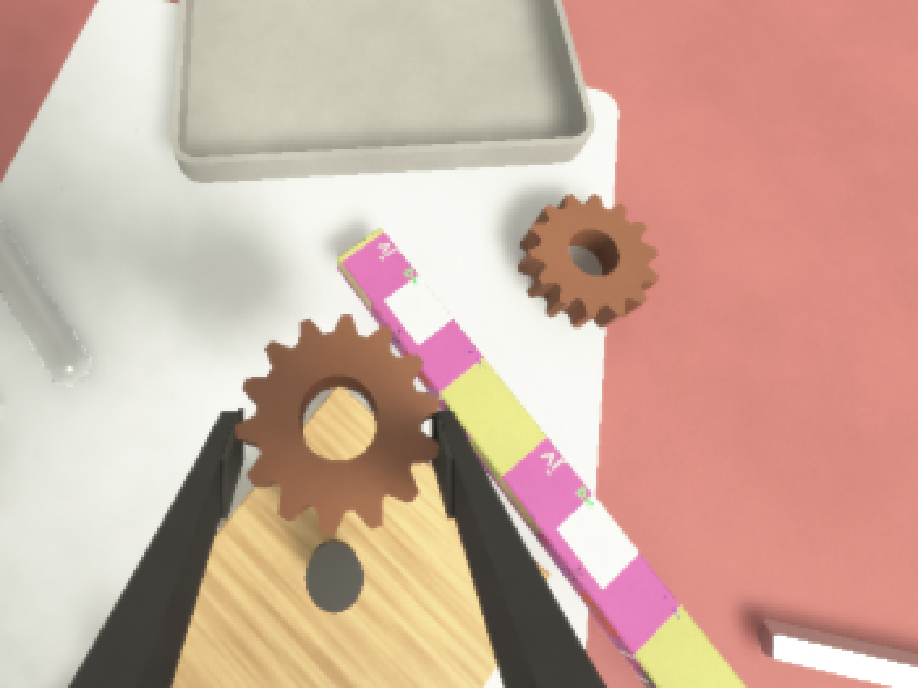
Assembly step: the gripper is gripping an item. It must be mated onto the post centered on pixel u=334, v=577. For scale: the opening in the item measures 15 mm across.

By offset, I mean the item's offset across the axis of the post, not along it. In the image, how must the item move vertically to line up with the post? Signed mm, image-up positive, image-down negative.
-28 mm

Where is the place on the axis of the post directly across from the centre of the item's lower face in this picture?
[334, 586]

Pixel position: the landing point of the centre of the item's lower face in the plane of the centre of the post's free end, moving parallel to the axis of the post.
[338, 435]

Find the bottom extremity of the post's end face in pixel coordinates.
[334, 613]

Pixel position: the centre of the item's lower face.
[339, 425]

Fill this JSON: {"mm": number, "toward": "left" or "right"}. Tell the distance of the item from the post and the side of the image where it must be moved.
{"mm": 1, "toward": "left"}

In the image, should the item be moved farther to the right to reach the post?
No

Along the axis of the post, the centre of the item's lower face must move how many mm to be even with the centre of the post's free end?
Hard to tell when looking along the axis: probably 14 to 32 mm. A look from the side would help.

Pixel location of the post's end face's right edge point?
[363, 577]

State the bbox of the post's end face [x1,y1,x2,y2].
[305, 543, 363, 612]

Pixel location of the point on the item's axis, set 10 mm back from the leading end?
[338, 420]

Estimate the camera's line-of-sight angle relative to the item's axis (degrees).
5.7°
